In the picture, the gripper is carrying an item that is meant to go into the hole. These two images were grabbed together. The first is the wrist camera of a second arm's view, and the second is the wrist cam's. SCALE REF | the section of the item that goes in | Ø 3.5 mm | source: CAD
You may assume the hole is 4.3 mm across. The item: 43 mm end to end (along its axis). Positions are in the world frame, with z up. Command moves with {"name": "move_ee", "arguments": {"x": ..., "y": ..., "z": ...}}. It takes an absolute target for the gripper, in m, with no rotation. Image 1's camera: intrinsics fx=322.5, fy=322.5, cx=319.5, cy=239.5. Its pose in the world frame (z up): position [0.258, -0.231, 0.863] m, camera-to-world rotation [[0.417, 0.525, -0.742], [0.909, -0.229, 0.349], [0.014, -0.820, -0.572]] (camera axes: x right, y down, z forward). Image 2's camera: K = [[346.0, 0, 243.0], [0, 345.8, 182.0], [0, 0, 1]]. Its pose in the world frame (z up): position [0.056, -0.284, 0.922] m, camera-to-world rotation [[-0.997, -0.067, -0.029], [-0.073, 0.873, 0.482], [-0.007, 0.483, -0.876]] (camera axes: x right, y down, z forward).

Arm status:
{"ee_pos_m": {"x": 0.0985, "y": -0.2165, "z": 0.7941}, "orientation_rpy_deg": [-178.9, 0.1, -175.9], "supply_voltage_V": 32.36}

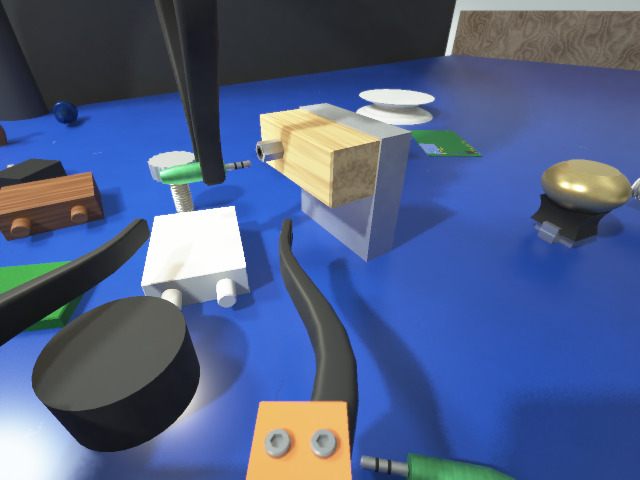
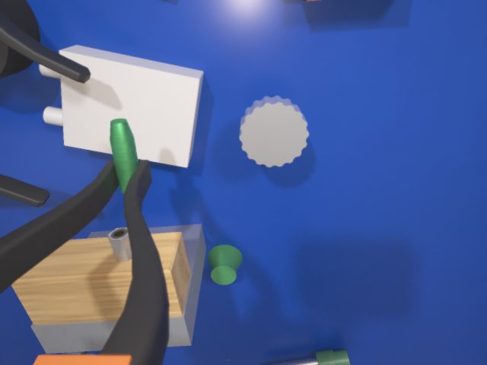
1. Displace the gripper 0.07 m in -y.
{"name": "move_ee", "arguments": {"x": 0.0985, "y": -0.2865, "z": 0.7941}}
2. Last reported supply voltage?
32.36 V
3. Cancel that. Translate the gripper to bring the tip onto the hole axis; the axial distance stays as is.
{"name": "move_ee", "arguments": {"x": 0.1046, "y": -0.2155, "z": 0.8015}}
